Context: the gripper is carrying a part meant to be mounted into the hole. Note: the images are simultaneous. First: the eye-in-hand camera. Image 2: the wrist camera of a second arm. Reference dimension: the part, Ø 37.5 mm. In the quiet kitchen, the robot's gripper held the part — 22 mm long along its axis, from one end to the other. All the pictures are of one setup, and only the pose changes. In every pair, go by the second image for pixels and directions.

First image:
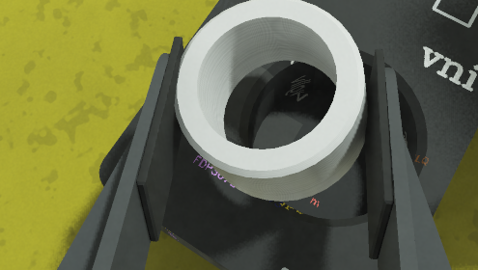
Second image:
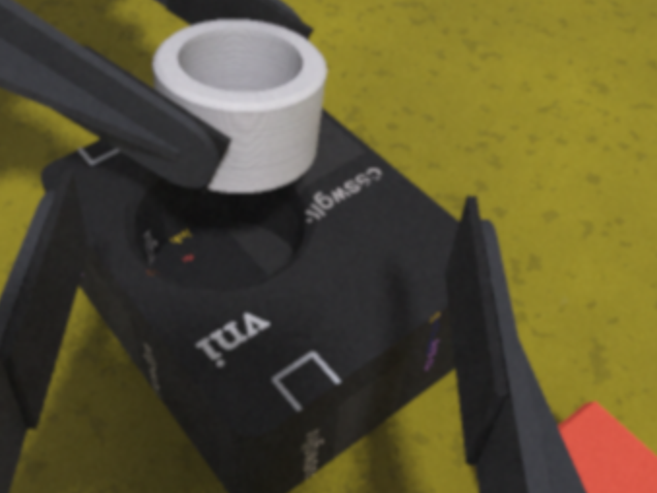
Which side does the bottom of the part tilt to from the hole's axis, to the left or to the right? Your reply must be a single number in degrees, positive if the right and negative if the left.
-5
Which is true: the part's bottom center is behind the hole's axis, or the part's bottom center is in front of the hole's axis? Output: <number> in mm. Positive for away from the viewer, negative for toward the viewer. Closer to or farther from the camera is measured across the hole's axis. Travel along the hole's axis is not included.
11.0
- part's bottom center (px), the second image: (236, 141)
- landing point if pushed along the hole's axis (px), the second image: (237, 178)

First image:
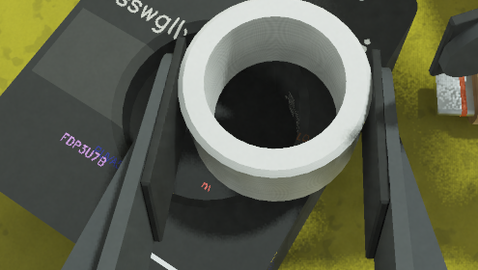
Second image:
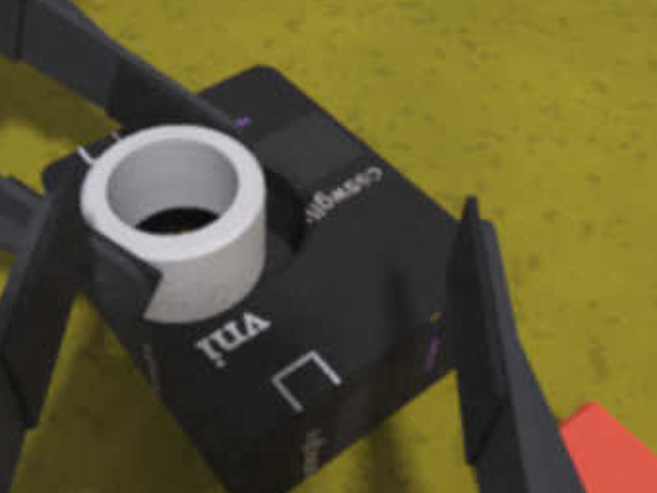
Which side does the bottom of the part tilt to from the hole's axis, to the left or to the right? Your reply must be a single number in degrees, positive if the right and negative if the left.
0
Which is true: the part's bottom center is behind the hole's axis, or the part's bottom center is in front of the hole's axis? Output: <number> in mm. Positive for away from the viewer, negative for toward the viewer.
-11.5
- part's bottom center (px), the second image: (181, 251)
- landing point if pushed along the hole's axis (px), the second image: (182, 256)

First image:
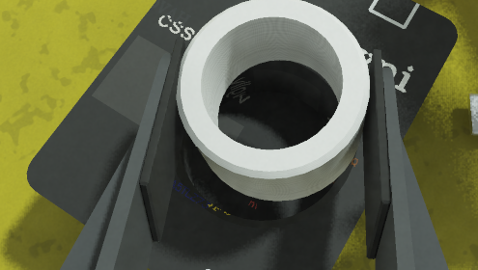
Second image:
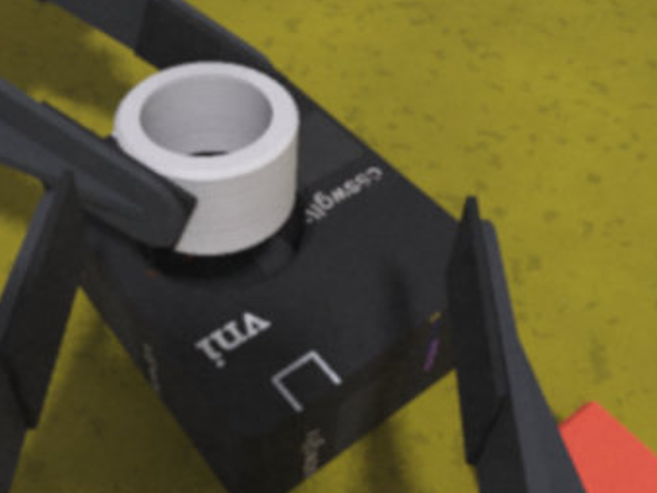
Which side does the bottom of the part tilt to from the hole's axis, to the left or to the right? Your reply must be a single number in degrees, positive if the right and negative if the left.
-1
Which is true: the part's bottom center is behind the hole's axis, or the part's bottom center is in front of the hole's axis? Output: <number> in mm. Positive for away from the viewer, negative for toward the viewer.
-3.2
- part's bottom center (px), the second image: (210, 191)
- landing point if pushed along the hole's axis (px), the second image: (213, 224)

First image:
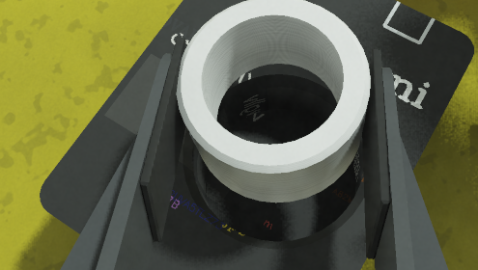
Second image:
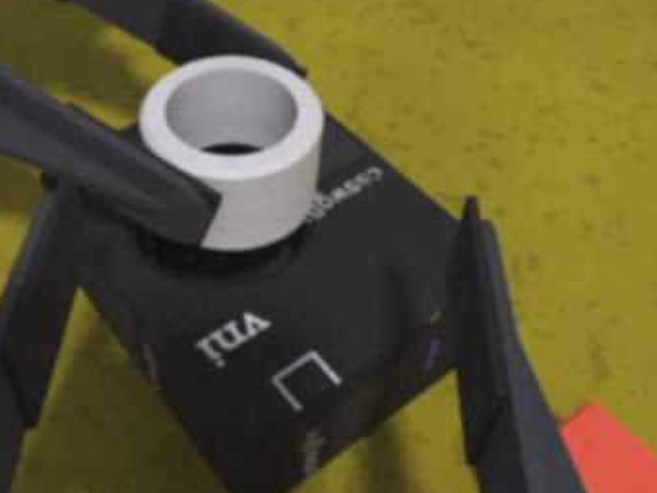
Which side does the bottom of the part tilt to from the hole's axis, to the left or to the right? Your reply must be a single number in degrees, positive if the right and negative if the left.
-2
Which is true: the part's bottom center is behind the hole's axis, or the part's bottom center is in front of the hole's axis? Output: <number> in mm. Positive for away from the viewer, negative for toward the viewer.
-2.0
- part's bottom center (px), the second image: (231, 184)
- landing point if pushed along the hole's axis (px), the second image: (233, 219)

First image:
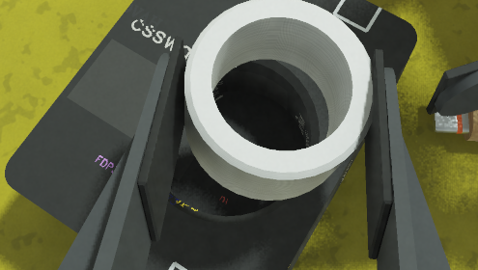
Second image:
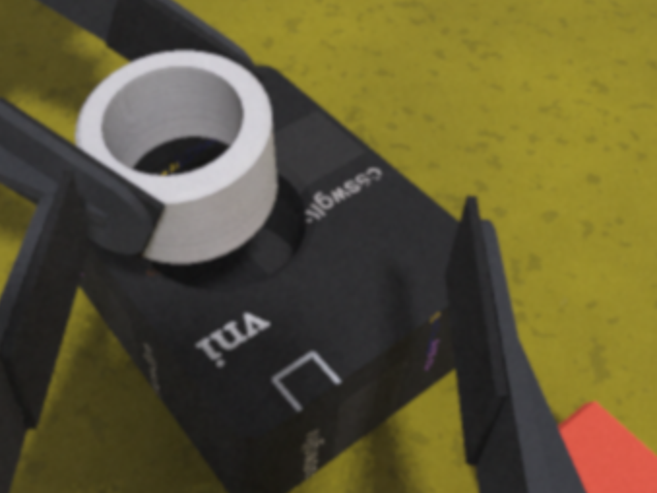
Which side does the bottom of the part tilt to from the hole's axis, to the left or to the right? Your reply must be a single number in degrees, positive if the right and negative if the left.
4
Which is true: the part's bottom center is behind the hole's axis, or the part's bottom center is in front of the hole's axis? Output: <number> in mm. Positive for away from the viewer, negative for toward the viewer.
-8.1
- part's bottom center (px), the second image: (188, 186)
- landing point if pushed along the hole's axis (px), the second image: (194, 242)
